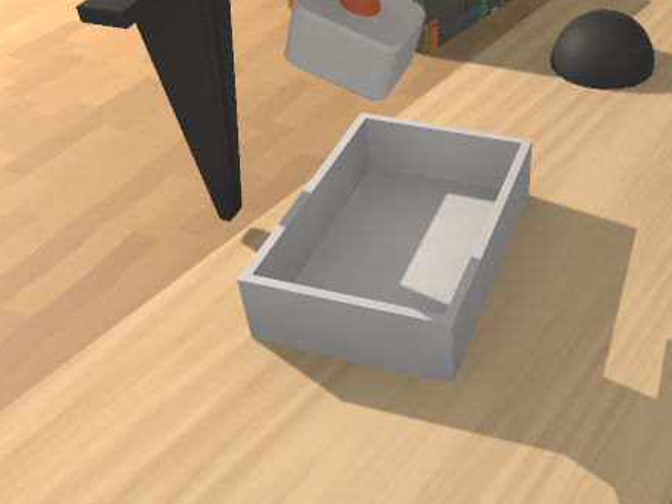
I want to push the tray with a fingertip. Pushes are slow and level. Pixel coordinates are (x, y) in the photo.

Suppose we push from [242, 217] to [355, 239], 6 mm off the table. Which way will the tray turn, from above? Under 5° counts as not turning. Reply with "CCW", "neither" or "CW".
neither
